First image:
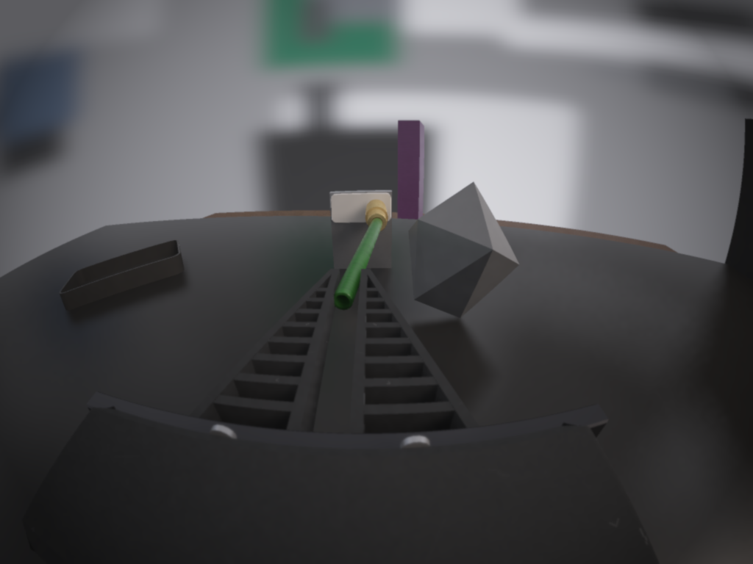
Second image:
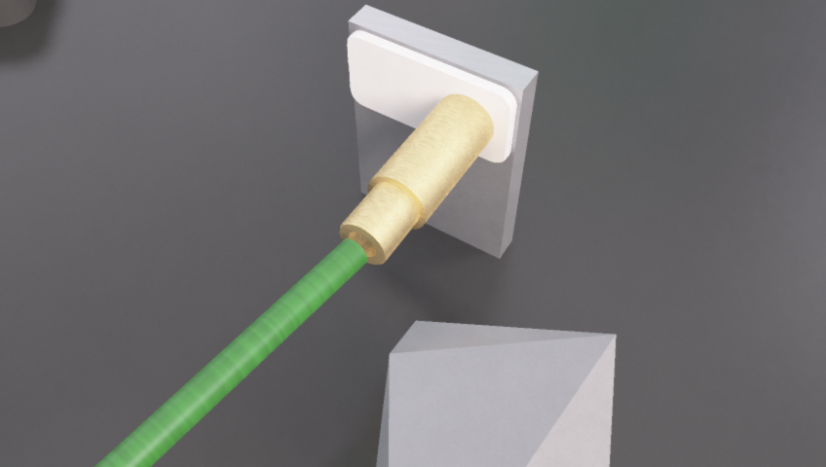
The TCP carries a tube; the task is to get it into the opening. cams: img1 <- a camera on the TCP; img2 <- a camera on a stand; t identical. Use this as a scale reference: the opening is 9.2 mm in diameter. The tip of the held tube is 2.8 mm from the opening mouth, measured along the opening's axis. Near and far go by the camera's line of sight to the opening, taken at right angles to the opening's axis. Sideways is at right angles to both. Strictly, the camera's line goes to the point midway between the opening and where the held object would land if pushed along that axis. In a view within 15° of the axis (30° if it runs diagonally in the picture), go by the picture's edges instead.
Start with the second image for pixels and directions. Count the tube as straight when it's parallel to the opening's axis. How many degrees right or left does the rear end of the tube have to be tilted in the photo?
7° right.

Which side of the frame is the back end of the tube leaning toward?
Left

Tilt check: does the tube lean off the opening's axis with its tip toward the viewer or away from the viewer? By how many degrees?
4 deg toward
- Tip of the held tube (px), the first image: [377, 223]
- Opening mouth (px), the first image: [377, 222]
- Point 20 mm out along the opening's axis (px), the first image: [377, 229]
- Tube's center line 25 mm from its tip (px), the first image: [373, 231]
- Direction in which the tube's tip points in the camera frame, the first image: [0.11, -0.43, 0.90]
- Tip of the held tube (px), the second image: [355, 250]
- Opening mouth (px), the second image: [361, 244]
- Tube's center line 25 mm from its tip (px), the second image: [290, 311]
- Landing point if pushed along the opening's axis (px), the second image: [361, 243]
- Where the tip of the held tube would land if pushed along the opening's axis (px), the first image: [376, 222]

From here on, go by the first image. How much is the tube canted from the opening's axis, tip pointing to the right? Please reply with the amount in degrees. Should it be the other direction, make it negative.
7

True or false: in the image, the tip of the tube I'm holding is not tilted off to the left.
True
